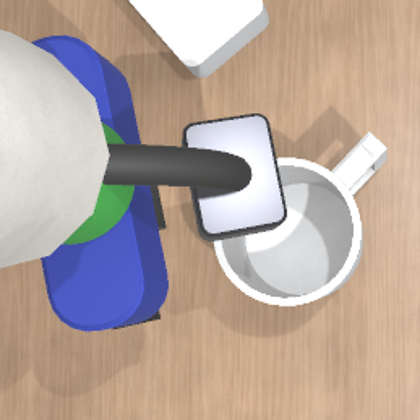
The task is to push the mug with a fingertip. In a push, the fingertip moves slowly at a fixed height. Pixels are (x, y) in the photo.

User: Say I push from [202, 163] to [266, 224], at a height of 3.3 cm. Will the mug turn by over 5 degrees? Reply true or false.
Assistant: true
